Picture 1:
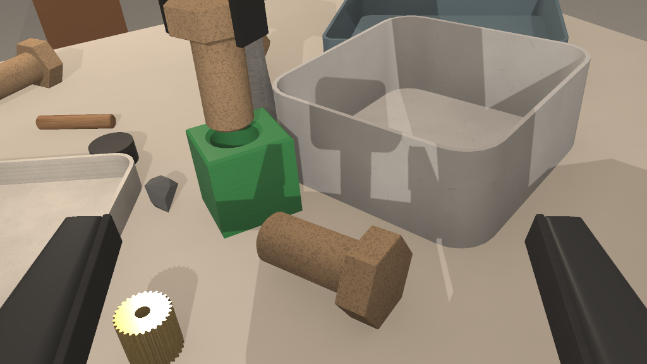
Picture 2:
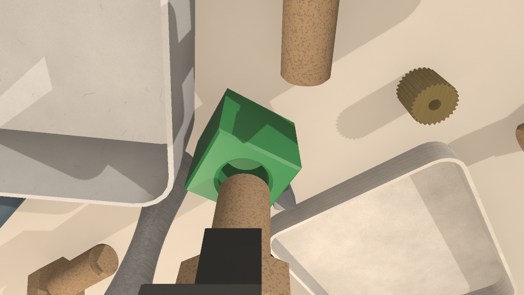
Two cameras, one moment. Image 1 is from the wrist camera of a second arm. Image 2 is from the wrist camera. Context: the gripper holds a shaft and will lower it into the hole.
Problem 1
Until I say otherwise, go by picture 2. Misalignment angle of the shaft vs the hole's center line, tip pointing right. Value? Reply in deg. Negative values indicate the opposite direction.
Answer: 1
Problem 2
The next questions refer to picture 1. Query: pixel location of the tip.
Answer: (230, 122)
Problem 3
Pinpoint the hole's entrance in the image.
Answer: (233, 133)
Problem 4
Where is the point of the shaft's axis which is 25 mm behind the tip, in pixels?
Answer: (223, 78)
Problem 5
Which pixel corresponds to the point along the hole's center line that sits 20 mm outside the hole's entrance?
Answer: (227, 99)
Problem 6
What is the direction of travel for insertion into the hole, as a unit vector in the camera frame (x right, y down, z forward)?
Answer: [0.08, 0.82, 0.57]
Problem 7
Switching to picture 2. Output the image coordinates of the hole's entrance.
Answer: (243, 182)
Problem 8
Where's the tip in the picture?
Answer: (244, 191)
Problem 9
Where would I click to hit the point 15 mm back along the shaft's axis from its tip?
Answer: (242, 212)
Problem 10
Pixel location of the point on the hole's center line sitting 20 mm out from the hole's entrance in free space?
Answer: (241, 210)
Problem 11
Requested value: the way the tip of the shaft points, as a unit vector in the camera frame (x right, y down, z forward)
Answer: [0.02, -0.53, 0.85]
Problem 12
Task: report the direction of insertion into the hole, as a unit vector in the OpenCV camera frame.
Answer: [0.00, -0.55, 0.84]
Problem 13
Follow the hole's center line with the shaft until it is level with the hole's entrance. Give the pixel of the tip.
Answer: (245, 182)
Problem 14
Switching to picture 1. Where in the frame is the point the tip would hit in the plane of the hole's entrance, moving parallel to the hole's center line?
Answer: (232, 133)
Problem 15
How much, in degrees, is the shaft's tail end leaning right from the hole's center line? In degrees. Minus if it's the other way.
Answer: 2
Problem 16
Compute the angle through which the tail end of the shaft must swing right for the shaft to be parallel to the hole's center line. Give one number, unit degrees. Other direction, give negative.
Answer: -2
